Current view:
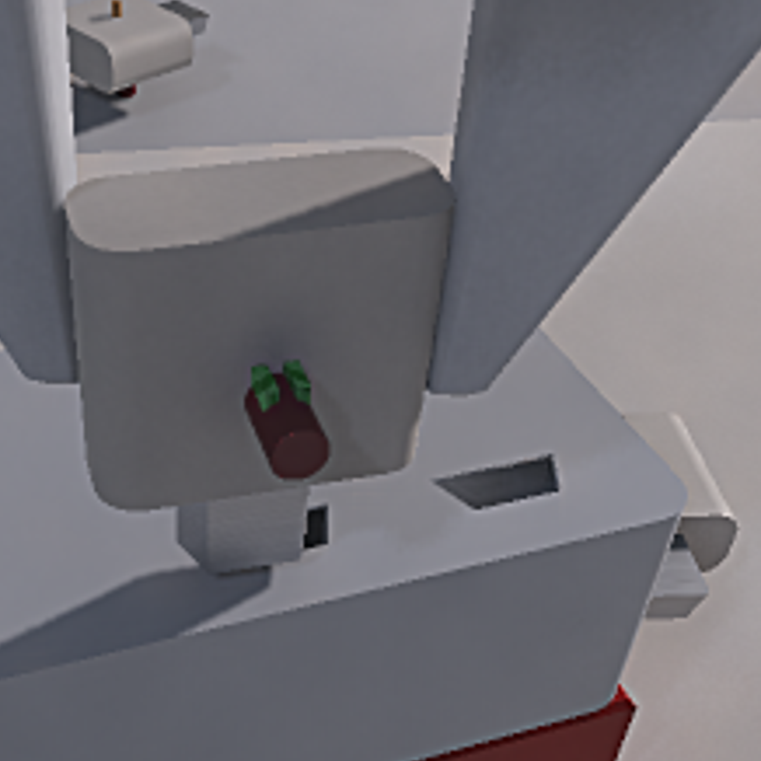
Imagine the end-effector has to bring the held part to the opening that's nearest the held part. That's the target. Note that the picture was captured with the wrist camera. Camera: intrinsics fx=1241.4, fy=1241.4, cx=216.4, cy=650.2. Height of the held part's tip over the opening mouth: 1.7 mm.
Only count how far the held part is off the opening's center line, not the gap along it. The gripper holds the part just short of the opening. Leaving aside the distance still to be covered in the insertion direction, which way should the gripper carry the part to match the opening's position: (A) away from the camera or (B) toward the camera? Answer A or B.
A
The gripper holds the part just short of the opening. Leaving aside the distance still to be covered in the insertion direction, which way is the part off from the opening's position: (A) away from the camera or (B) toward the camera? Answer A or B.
B
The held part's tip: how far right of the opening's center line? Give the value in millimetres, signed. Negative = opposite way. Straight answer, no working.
-2.3
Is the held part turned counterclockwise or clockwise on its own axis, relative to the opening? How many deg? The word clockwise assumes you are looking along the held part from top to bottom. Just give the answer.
clockwise, 5 deg
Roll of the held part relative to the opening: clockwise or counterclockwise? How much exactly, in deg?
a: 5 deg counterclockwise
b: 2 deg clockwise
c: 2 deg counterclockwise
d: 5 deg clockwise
d
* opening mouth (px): [271, 536]
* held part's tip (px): [248, 551]
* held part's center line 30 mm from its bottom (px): [257, 290]
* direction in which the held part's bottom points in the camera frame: [-0.01, 0.68, 0.73]
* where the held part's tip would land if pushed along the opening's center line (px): [247, 564]
